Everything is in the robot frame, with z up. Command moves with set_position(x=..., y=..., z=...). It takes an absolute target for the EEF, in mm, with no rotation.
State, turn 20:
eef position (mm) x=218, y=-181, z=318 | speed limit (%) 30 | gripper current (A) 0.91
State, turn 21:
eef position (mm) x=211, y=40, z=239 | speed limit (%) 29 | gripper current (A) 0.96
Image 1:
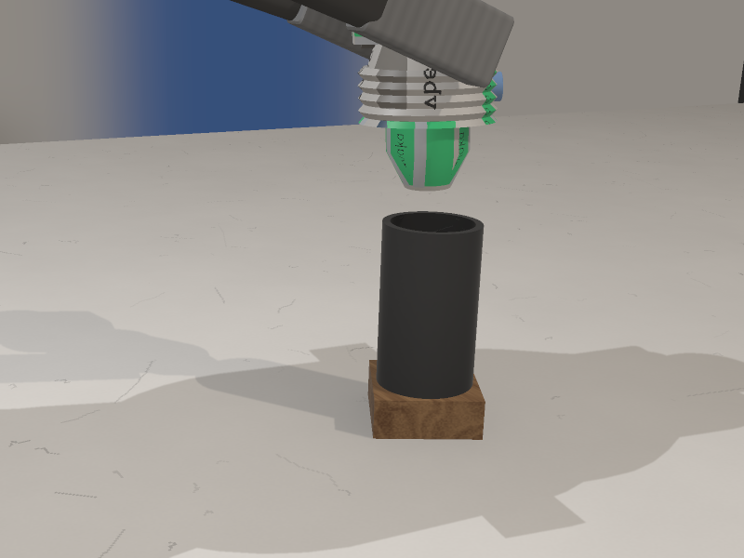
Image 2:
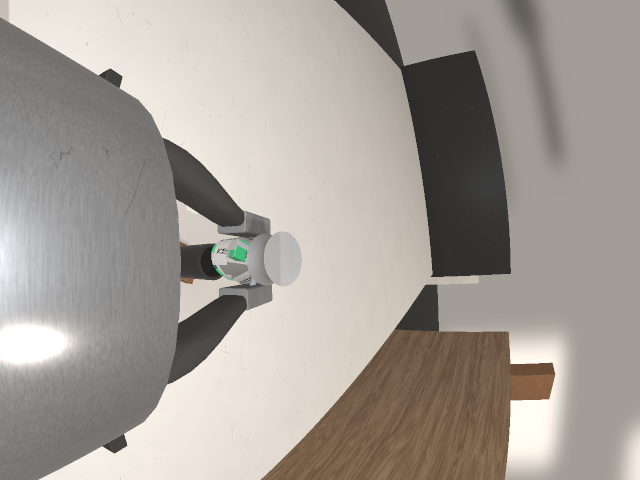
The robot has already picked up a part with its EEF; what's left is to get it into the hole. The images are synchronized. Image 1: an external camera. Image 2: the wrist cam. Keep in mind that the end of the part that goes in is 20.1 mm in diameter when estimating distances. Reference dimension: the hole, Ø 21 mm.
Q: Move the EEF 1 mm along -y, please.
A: set_position(x=211, y=39, z=239)
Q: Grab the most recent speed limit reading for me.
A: 29%
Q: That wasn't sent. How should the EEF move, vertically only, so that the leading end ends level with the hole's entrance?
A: set_position(x=211, y=40, z=230)
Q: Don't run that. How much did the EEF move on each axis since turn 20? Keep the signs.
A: x=-7, y=221, z=-79
